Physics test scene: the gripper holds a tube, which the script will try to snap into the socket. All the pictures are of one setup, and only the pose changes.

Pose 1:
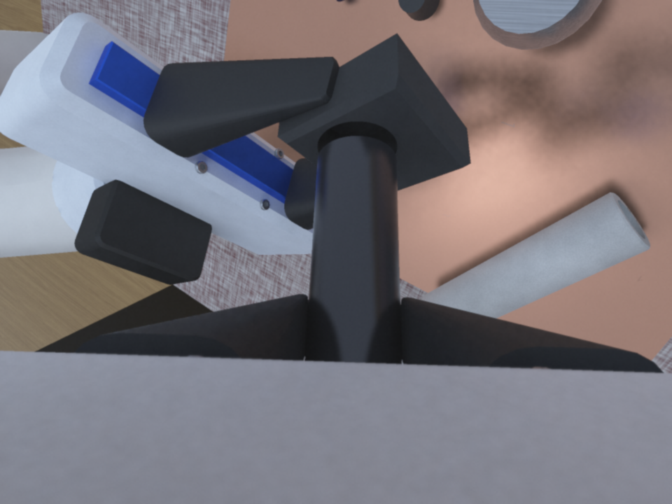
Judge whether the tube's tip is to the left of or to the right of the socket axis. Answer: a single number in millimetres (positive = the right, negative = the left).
0.0

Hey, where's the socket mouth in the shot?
(357, 148)

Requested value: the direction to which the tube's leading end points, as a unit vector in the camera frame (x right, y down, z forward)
[0.04, -0.91, 0.42]

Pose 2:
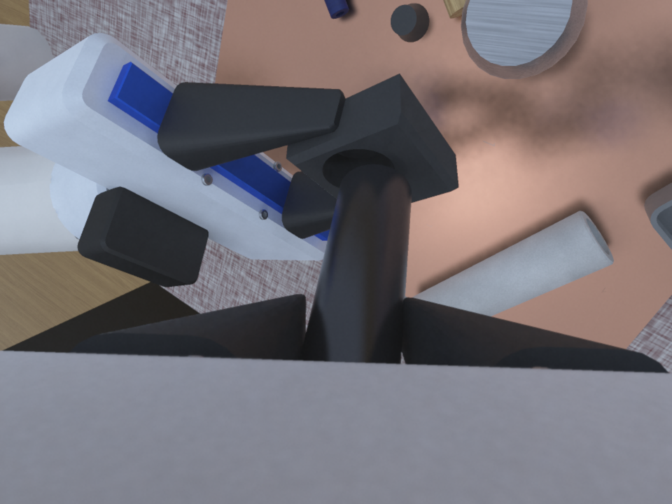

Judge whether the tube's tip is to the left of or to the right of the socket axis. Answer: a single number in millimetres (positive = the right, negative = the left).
5.6

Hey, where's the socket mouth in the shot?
(358, 171)

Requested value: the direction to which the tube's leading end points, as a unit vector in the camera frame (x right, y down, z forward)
[0.16, -0.74, 0.66]
